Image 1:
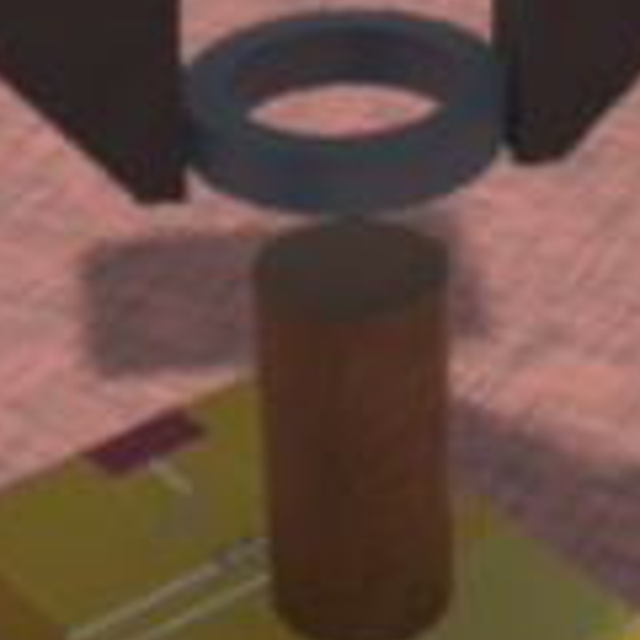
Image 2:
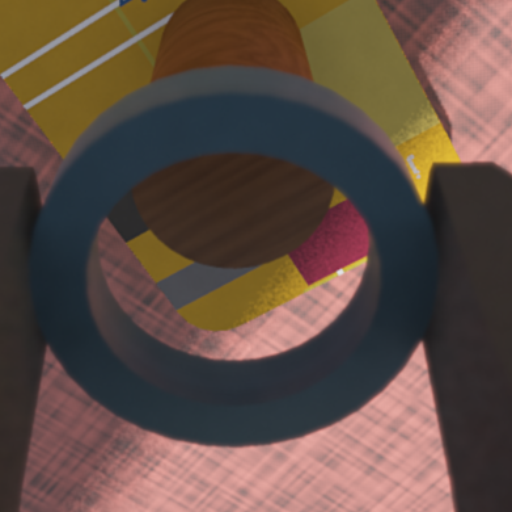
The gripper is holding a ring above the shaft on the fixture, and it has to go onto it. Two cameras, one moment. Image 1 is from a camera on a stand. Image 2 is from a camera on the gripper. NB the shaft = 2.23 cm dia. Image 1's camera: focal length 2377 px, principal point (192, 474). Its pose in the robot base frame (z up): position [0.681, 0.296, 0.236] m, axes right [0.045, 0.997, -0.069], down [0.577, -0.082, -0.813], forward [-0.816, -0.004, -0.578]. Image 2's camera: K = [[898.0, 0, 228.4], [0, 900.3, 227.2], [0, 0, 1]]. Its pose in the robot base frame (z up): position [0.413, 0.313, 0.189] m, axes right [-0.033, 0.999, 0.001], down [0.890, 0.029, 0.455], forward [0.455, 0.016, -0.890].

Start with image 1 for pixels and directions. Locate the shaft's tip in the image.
(349, 267)

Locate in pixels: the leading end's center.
(344, 138)

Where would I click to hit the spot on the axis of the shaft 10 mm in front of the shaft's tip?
(346, 188)

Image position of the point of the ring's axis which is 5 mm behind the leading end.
(342, 96)

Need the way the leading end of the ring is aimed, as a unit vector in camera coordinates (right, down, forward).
[0.07, 0.81, 0.58]

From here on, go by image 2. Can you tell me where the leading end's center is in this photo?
(233, 248)

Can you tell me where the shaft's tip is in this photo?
(233, 179)

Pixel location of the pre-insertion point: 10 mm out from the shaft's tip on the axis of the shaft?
(233, 220)

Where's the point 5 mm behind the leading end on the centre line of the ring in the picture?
(233, 275)

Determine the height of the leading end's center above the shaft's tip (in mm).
16 mm

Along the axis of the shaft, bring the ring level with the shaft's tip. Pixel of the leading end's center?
(232, 178)

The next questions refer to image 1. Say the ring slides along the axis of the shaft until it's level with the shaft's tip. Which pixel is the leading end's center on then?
(349, 267)

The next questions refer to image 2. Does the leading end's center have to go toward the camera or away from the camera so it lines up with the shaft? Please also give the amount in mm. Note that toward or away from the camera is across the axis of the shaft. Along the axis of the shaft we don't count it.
0 mm
